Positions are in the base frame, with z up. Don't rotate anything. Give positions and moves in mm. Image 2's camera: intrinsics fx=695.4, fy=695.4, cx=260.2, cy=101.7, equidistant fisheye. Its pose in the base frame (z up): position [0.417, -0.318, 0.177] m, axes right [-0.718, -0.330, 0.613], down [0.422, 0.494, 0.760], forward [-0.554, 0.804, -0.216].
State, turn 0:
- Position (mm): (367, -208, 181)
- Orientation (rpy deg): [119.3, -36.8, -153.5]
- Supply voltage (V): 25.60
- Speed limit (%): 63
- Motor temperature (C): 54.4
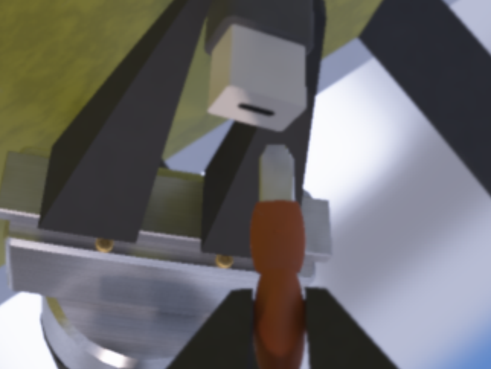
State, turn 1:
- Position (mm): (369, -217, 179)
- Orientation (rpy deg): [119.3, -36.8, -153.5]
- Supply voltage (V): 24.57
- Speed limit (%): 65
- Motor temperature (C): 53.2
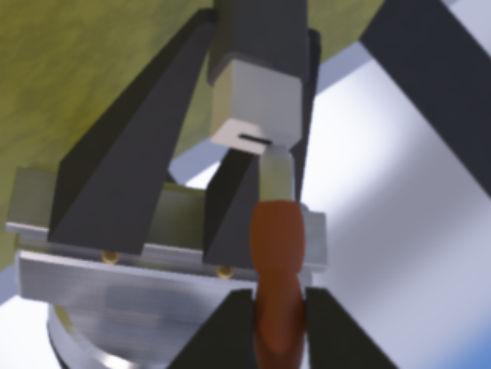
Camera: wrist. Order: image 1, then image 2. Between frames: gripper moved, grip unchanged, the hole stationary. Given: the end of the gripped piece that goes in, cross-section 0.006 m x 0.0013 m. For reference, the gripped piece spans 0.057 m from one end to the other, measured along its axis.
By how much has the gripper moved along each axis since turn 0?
(2, -9, -2)

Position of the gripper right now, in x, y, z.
(369, -217, 179)
